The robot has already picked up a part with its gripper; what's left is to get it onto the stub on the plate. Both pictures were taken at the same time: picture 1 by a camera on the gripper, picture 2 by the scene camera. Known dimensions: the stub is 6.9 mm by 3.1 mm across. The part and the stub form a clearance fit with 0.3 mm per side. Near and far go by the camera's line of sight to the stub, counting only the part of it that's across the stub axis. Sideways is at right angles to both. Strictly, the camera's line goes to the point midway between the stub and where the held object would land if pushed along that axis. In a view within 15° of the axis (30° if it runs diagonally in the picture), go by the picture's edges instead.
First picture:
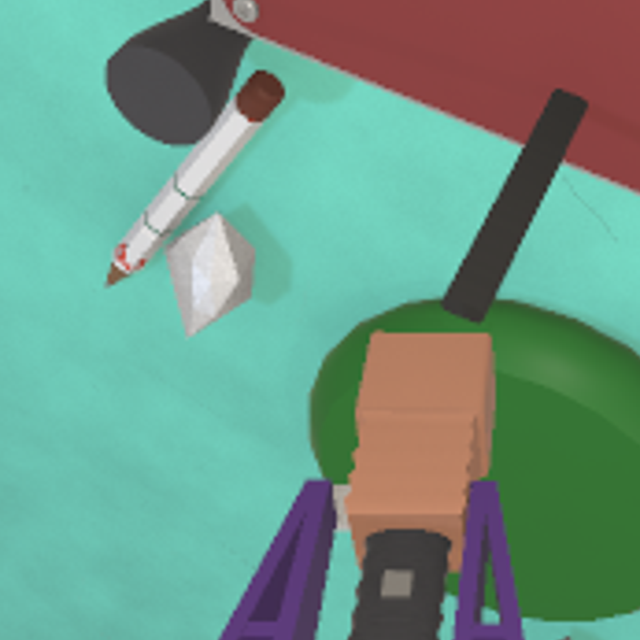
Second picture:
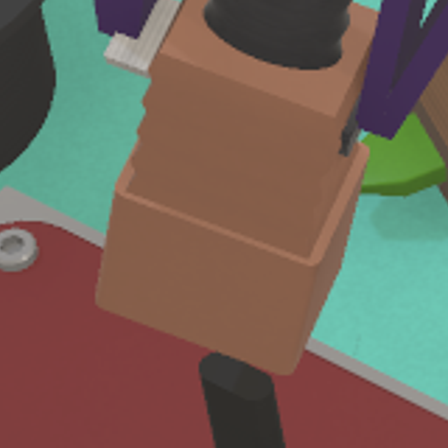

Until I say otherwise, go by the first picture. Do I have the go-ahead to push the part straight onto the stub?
No. Tilt the part's rear end 12.5° left and 7.5° away from the camera, pivoting on its leading end. Roll it 16.0° clockwise, as seen from its rear end. Then guide it straight on.

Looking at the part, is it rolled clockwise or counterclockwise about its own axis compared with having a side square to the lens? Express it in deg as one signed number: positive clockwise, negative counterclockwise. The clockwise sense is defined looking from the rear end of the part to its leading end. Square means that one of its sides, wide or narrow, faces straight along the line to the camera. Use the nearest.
-11.3

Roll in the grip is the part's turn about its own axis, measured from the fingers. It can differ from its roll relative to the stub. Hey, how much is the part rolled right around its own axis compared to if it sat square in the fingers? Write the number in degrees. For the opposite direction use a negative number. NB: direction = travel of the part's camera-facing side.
0.0
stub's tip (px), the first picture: (462, 310)
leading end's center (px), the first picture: (435, 365)
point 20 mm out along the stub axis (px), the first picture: (414, 404)
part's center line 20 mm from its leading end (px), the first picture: (419, 469)
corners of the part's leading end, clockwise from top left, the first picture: (370, 330), (491, 331), (496, 399), (381, 397)
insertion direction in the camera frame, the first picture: [0.25, -0.71, 0.65]
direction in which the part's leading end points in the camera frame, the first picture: [0.00, -0.72, 0.69]
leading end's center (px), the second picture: (219, 283)
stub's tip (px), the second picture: (235, 376)
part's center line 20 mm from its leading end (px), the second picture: (251, 131)
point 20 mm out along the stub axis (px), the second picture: (204, 220)
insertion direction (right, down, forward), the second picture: [0.03, 0.65, 0.76]
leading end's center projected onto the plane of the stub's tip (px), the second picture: (237, 376)
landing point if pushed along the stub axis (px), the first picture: (463, 310)
